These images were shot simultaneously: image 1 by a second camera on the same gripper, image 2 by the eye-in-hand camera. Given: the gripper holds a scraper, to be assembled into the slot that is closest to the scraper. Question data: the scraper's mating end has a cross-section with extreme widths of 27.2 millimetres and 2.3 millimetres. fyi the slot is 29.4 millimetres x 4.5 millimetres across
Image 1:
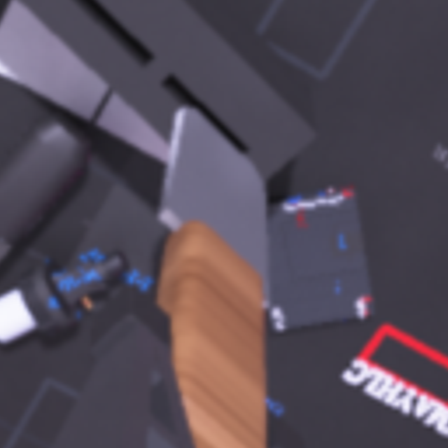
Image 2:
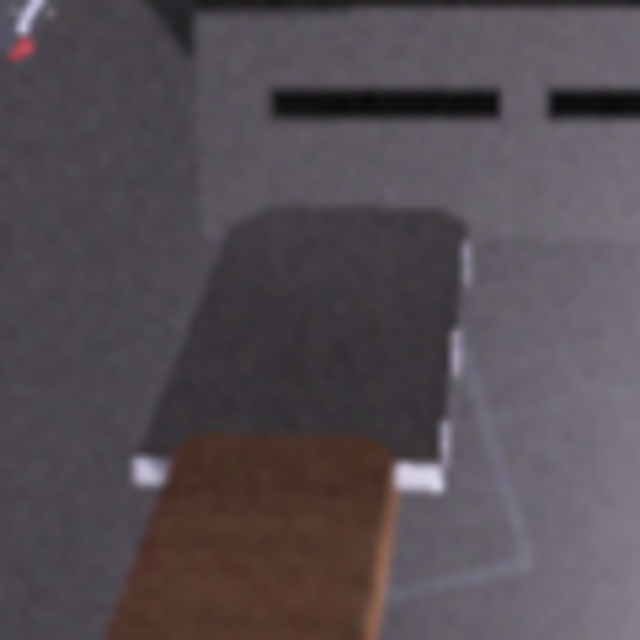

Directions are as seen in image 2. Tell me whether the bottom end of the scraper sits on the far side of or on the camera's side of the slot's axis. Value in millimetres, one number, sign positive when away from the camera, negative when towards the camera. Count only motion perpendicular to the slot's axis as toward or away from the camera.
6

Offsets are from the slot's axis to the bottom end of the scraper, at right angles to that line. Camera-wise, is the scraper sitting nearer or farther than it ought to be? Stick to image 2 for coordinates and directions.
farther

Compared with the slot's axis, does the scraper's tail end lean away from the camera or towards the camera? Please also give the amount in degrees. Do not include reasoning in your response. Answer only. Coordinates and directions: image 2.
0°

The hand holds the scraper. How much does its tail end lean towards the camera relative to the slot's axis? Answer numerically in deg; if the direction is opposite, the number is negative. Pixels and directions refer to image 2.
0

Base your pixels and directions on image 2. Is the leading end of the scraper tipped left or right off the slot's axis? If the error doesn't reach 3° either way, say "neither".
neither
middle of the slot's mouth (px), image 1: (205, 117)
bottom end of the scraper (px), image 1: (222, 138)
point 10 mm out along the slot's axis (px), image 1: (203, 128)
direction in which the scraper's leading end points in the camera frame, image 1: [0.08, -0.43, 0.90]
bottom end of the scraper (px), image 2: (356, 210)
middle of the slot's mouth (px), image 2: (384, 103)
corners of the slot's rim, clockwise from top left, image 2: (269, 86), (500, 87), (500, 120), (270, 120)
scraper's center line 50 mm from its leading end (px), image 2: (311, 384)
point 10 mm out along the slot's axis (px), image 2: (380, 127)
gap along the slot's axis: 25 mm
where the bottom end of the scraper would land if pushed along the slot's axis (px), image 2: (370, 145)
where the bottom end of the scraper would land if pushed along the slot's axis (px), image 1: (225, 108)

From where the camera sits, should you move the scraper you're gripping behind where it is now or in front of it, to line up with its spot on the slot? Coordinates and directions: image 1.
Behind

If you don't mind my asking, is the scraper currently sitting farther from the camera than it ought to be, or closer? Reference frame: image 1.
closer

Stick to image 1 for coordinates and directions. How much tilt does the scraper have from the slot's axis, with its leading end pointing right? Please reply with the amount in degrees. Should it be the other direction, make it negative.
-1
